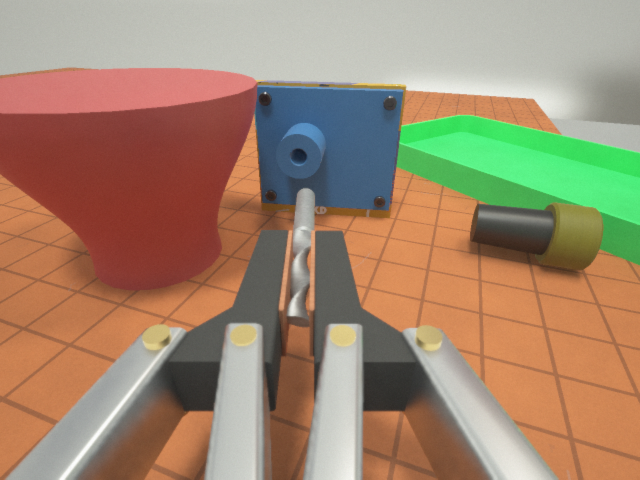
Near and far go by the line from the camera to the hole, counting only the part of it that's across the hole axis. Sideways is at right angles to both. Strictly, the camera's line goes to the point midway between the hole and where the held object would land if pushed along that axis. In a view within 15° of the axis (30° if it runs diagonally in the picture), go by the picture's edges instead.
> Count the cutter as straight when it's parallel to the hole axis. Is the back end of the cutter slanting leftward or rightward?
It slants rightward.
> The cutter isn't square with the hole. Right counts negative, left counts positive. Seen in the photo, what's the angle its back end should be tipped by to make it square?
7°
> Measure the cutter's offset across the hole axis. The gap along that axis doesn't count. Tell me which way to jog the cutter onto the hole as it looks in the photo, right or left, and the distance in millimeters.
Left, 9.0 millimeters
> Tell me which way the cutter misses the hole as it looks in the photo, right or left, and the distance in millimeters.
Right, 9.0 millimeters
